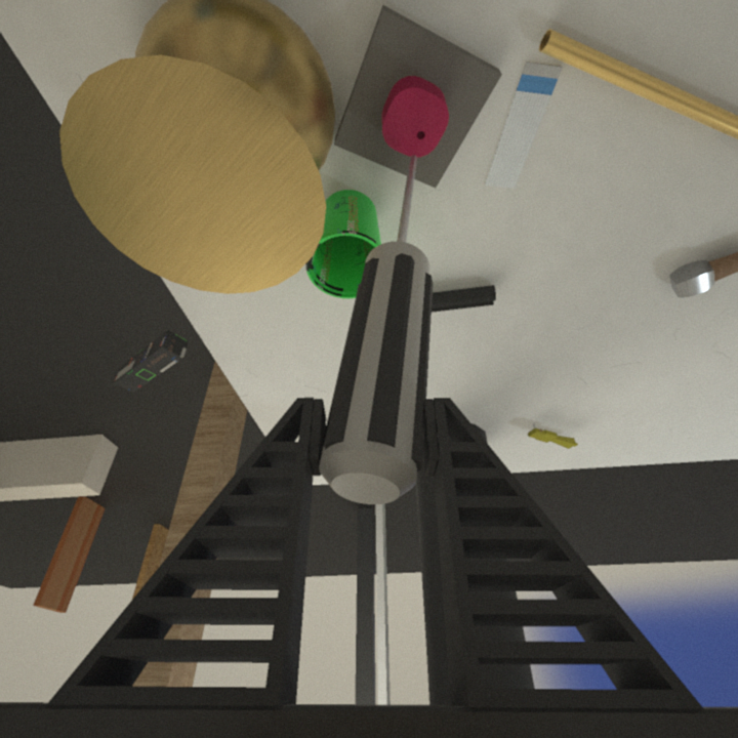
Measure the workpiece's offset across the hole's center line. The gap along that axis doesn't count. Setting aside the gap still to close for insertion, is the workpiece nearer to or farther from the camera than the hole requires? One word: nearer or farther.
farther
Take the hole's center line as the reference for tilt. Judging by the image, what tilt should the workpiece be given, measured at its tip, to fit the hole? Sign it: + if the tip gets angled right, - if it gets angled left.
-7°
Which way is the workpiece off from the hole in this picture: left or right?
left
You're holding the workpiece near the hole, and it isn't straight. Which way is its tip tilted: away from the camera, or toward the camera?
away
